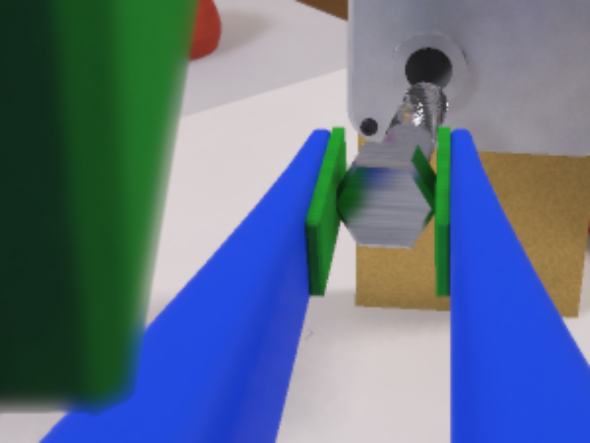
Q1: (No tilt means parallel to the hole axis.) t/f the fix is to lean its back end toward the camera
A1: false
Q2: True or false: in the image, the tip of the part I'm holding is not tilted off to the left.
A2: True
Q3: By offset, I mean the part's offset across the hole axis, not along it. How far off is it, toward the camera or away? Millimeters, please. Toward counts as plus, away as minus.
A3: -4.1 mm
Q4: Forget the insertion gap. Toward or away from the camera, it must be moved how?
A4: Toward the camera
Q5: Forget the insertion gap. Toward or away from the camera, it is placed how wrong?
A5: Too far away from the camera
